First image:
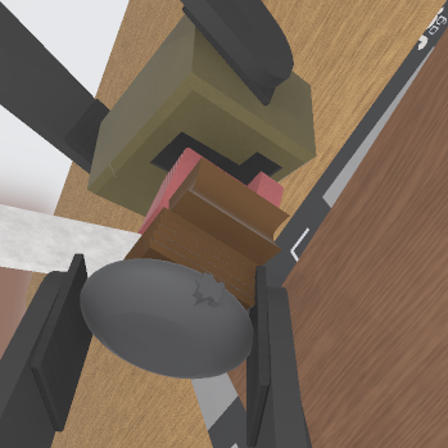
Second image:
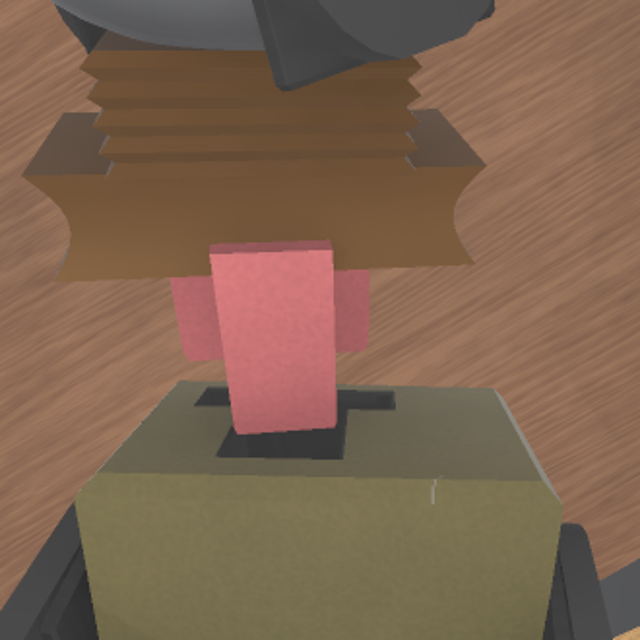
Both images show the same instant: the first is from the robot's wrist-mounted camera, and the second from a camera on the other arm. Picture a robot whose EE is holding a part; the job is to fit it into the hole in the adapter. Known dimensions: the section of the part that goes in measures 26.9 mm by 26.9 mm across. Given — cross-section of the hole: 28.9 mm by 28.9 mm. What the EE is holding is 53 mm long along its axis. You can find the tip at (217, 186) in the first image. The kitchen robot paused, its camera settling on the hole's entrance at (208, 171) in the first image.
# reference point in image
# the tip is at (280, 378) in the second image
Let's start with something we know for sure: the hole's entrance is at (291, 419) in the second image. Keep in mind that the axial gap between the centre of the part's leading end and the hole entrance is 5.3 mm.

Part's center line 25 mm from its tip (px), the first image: (192, 251)
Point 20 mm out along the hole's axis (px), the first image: (205, 230)
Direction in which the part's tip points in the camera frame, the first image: [0.27, -0.77, 0.59]
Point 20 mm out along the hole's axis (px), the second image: (287, 271)
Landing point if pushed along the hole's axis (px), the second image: (282, 413)
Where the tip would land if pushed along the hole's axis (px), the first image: (217, 172)
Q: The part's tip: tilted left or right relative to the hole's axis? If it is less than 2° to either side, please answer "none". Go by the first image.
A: Right
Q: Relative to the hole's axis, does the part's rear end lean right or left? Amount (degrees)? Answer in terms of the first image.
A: 13° left
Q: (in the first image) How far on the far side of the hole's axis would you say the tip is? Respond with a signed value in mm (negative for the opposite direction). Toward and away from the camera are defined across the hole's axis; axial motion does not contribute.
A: 0.0
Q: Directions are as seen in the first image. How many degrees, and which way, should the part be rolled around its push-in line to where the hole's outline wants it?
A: 9° clockwise.
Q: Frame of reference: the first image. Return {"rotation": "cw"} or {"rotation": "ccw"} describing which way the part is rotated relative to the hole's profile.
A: {"rotation": "ccw"}
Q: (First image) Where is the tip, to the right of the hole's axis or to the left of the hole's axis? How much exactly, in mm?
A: 2.7 mm right
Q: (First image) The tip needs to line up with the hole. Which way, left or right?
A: Left
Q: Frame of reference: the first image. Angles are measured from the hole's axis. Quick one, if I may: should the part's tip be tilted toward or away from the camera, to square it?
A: Toward
